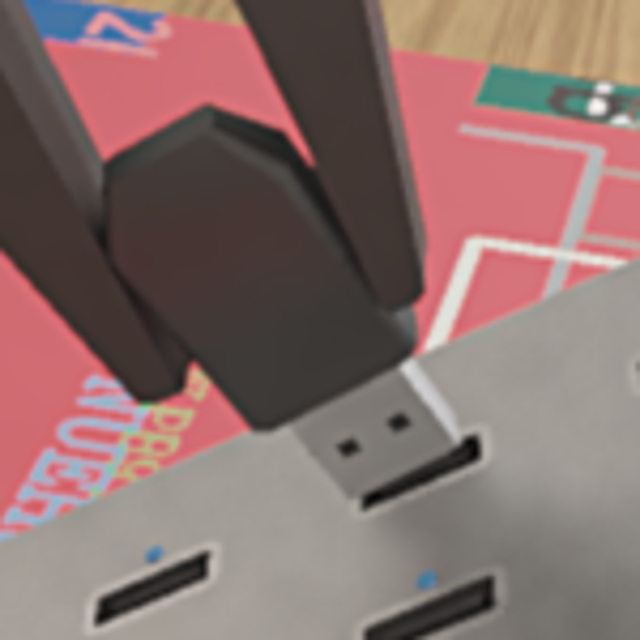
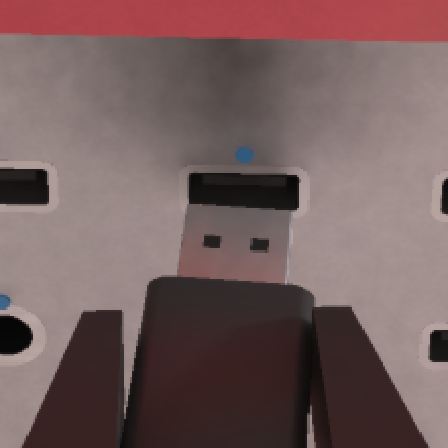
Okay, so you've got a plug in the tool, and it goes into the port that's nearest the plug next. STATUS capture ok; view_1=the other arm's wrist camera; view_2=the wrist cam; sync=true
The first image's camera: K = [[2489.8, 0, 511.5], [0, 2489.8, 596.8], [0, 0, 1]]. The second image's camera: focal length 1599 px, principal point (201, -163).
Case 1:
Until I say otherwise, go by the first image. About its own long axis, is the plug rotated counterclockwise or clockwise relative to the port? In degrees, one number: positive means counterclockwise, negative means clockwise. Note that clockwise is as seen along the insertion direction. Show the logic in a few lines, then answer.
Across its tip, its midline runs from (347, 488) to (459, 431)
Matched to the port, that would run from (347, 488) to (459, 431)
So it's rolled about 0°
=> 0
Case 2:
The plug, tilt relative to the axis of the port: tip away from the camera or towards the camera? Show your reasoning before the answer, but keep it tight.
If it were straight, the plug would be seen about 60° from end-on
It's seen about 55° from end-on
Its tail end leans 60 - 55 = 5° towards the camera, so its tip points away from the camera
=> Away
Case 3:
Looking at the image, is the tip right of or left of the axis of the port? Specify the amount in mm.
Left, 0.8 mm
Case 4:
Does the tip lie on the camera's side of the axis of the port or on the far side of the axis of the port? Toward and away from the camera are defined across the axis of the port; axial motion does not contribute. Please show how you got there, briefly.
The first image: tip at (403, 460), port at (420, 472)
The second image: tip at (240, 219), port at (244, 191)
Let g be the gap along the axis, d the offset away from the first image's camera, and s the offset to the right in the first image
s ≈ -0.8 mm
In the first image it looks 1.8 mm out along the axis: 0.86 g + 0.51 d = 1.8
In the second image it looks 3.1 mm out along the axis: 0.63 g - 0.74 d - 0.21 s = 3.1
Solving: g = 3.0 mm, d = -1.4 mm
=> Camera's side
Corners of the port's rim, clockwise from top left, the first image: (360, 482), (480, 430), (483, 460), (360, 513)
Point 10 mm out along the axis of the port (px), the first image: (371, 391)
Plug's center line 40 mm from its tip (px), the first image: (159, 147)
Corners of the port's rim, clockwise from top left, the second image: (188, 172), (300, 174), (298, 210), (188, 208)
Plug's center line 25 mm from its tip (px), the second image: (219, 404)
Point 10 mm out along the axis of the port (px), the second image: (242, 250)
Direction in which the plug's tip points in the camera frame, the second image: [0.10, -0.55, 0.83]
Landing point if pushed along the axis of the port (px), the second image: (240, 202)
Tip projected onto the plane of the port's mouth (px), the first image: (417, 483)
